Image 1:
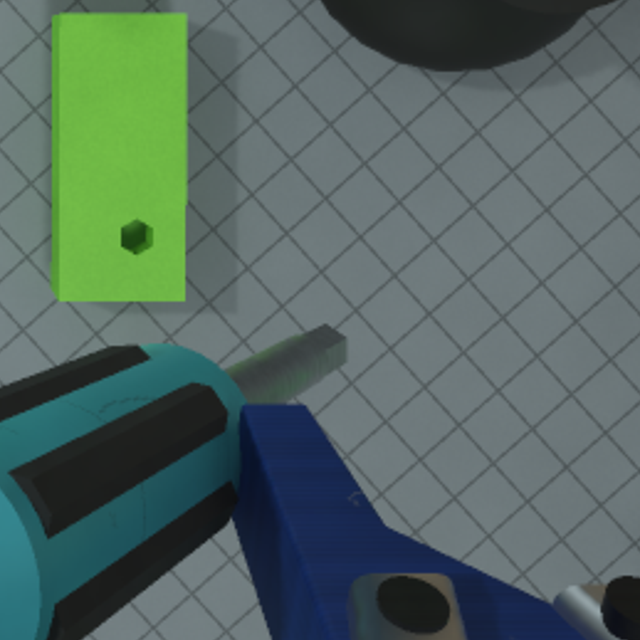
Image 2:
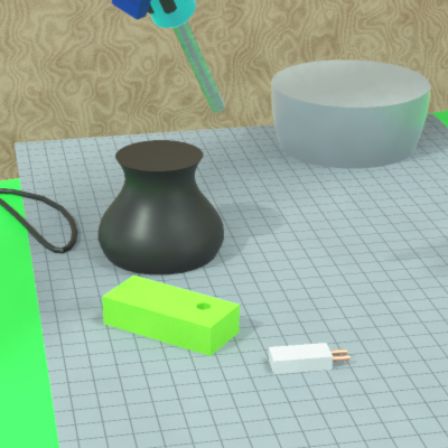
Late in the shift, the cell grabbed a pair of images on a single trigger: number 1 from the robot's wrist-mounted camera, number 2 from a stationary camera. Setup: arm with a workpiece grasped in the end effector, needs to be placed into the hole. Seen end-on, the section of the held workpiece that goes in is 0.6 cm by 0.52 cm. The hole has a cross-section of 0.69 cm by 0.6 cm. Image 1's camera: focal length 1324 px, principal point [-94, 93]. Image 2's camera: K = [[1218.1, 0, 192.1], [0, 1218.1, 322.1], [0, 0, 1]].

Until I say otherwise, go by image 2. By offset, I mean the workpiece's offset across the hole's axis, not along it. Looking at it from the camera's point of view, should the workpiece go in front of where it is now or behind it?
front
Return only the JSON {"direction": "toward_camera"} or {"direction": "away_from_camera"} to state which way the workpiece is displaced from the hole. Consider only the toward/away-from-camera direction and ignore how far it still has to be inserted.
{"direction": "away_from_camera"}
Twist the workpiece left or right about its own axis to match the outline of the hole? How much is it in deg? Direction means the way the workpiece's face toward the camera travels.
0°
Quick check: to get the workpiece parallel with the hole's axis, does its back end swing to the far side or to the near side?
Far side
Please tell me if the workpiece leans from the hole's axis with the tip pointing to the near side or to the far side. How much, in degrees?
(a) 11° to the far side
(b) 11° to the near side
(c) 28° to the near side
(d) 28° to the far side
d
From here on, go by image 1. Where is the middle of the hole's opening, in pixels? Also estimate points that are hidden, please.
[136, 237]
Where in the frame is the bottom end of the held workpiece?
[326, 347]
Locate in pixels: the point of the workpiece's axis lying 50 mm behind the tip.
[176, 431]
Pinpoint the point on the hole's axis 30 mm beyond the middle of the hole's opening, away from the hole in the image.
[168, 262]
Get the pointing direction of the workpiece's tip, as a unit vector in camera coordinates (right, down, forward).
[0.54, 0.01, 0.84]
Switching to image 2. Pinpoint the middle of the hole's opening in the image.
[203, 306]
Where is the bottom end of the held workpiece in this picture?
[218, 108]
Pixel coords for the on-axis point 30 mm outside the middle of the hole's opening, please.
[203, 240]
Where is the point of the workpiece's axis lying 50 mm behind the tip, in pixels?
[176, 15]
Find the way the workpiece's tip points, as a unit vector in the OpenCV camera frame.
[0.32, 0.53, 0.79]
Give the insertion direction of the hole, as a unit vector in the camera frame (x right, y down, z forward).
[0.01, 0.88, 0.48]
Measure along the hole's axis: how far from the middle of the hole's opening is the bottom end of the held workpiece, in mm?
83.8 mm
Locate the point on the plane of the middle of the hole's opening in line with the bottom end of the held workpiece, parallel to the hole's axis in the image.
[218, 299]
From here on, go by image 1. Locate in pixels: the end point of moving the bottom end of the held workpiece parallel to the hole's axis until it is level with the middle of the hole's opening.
[183, 248]
